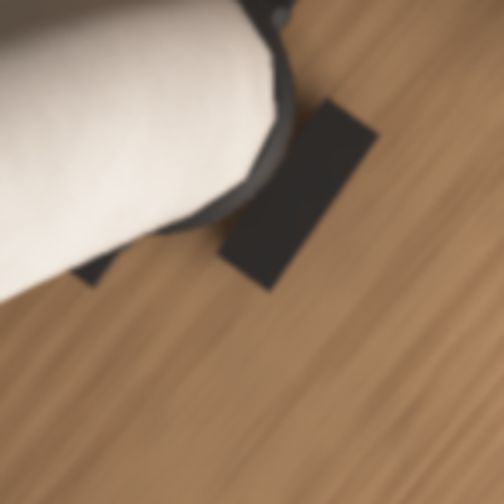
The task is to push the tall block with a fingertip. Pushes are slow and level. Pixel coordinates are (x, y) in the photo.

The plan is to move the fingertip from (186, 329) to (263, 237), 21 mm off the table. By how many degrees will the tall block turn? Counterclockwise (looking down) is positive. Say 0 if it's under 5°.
0
